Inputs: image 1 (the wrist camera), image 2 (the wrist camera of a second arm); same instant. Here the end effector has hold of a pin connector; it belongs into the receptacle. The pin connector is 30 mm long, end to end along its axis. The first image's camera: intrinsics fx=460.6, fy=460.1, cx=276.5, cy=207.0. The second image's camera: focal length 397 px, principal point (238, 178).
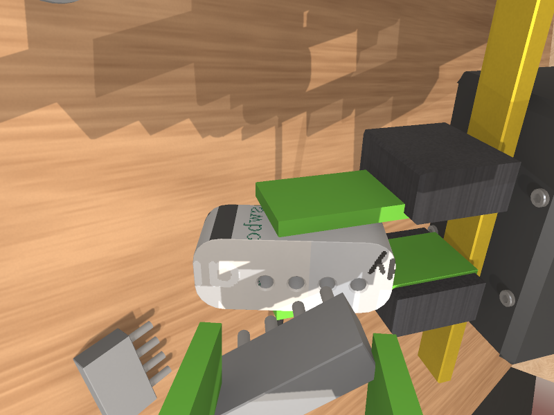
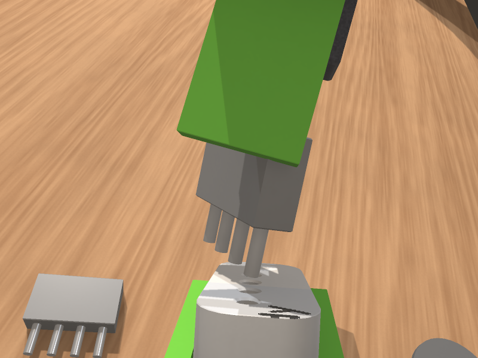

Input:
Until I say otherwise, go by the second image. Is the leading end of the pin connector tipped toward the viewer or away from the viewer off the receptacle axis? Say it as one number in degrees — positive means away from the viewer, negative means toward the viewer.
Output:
+6
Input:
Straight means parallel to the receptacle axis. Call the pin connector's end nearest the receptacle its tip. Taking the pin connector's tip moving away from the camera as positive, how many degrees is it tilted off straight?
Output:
6°
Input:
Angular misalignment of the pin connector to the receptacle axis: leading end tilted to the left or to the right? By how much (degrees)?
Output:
left, 9 degrees
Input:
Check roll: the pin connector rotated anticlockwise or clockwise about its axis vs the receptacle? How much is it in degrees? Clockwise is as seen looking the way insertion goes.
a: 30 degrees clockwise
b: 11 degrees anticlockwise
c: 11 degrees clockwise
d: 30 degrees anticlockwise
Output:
d
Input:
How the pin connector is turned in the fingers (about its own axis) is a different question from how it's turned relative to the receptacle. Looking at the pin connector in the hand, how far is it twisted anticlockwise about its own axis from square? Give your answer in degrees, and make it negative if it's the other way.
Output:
+31
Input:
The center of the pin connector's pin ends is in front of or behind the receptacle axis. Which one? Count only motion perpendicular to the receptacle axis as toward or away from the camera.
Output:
behind
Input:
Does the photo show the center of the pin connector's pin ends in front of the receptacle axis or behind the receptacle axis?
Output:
behind
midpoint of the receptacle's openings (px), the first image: (311, 284)
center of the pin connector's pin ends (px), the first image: (284, 313)
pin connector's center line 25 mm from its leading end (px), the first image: (294, 381)
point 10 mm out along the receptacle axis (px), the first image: (313, 310)
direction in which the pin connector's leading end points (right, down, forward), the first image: [-0.07, -0.34, 0.94]
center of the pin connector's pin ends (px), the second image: (227, 256)
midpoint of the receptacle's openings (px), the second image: (249, 286)
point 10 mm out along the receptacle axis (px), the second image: (252, 239)
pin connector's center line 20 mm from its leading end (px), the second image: (245, 172)
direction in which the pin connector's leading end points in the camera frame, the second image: [-0.21, 0.98, 0.06]
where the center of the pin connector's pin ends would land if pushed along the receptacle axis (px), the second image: (226, 277)
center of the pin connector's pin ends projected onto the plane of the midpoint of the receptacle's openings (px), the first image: (284, 300)
